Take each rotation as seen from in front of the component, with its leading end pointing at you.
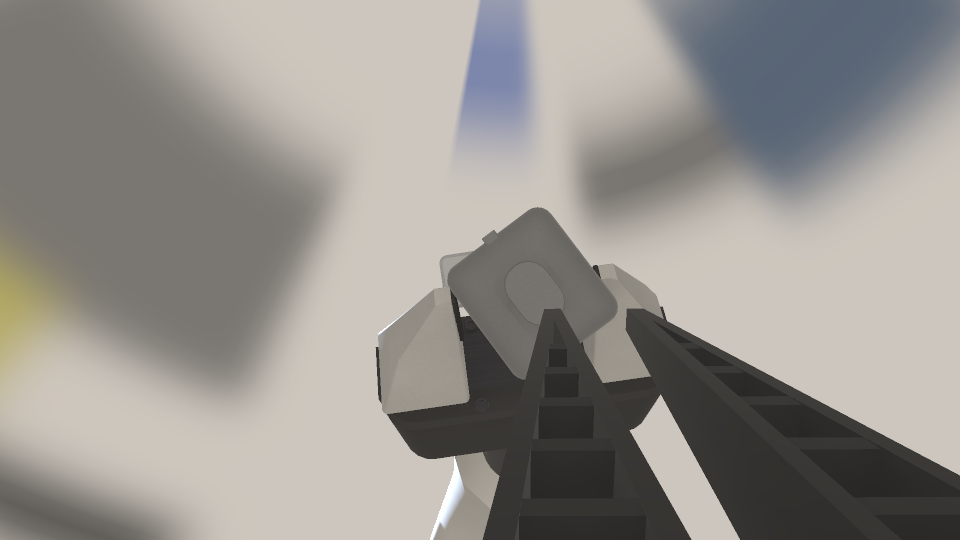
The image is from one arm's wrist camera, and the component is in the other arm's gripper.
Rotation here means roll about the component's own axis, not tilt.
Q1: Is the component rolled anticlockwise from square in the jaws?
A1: Yes
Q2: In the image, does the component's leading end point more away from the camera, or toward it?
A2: Toward
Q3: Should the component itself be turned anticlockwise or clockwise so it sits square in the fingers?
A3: Clockwise
